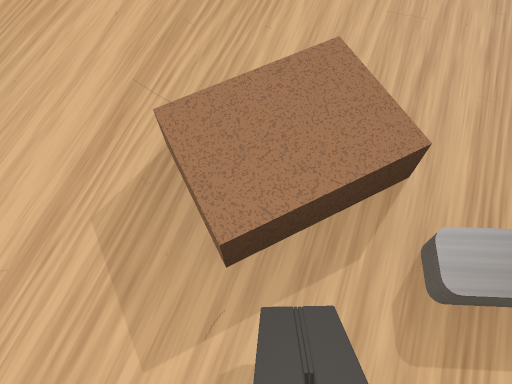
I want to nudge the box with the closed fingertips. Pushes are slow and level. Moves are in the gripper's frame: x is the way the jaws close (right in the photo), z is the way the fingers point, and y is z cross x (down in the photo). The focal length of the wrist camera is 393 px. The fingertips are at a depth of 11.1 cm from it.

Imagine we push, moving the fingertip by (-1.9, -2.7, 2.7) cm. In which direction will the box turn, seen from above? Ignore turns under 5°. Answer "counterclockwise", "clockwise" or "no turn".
clockwise

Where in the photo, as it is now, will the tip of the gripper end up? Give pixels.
(231, 200)

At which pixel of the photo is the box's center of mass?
(286, 144)

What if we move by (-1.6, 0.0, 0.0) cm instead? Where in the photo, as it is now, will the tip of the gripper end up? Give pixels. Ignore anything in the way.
(240, 321)

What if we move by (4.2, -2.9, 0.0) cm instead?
(459, 221)

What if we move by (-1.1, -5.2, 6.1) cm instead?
(255, 111)

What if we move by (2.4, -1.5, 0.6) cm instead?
(378, 261)
